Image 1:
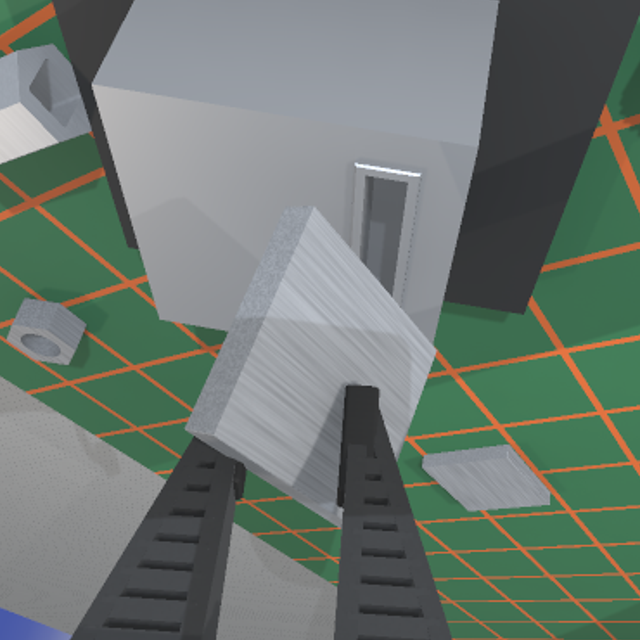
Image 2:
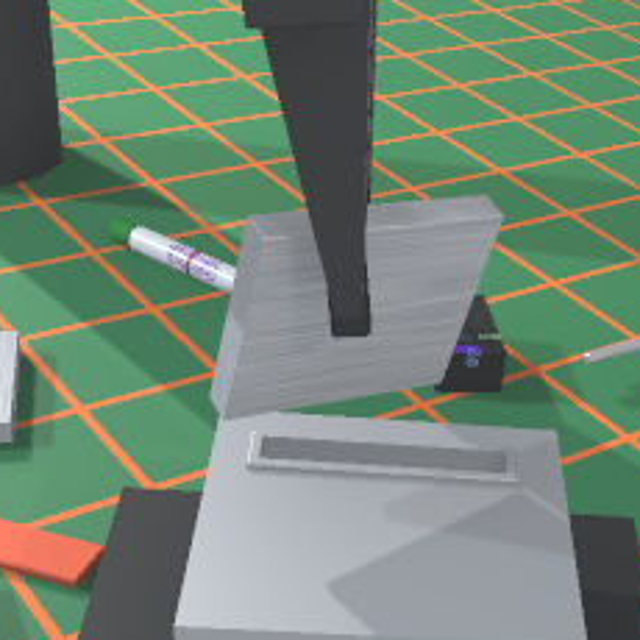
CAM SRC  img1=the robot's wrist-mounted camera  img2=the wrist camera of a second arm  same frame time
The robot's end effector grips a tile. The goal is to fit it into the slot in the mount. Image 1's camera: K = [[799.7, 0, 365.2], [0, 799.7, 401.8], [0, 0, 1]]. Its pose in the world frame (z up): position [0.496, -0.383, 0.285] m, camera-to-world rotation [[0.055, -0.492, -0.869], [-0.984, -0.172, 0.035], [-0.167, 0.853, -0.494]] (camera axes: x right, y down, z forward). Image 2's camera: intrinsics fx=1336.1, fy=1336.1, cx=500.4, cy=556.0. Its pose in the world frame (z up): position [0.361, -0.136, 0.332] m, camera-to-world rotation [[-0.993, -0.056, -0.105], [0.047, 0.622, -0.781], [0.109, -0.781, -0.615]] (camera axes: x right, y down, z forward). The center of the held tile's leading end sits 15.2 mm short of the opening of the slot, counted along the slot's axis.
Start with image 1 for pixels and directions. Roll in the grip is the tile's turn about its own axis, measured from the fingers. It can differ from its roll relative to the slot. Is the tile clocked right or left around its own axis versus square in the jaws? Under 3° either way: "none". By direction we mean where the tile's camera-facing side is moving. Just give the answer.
Left
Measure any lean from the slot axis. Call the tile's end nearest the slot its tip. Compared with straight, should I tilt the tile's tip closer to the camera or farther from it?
Farther from the camera.
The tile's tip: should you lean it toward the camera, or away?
away
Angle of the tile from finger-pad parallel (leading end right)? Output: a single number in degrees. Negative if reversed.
16
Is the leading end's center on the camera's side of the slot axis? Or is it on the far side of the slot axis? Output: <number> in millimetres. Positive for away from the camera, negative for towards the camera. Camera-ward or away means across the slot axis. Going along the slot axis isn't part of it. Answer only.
-12.0
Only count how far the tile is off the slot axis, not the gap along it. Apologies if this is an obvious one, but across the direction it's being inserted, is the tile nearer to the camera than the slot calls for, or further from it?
nearer
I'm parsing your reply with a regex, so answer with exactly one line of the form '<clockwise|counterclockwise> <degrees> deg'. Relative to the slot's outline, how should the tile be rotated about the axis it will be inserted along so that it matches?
clockwise 31 deg
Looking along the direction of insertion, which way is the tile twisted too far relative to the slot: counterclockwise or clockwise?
counterclockwise
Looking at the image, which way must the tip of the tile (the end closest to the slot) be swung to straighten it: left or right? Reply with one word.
left
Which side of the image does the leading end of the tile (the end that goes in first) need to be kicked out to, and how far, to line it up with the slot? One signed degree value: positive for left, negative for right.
9°
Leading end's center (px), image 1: (369, 285)
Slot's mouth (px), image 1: (377, 265)
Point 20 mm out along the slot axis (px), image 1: (362, 339)
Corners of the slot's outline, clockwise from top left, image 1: (365, 175), (408, 182), (386, 335), (353, 330)
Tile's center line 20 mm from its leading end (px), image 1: (334, 373)
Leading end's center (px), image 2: (330, 390)
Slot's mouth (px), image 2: (384, 454)
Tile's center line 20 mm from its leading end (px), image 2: (352, 316)
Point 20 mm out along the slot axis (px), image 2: (390, 374)
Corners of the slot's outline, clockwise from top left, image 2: (262, 435), (505, 451), (507, 473), (258, 457)
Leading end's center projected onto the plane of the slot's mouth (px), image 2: (328, 451)
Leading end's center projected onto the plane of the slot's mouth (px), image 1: (381, 229)
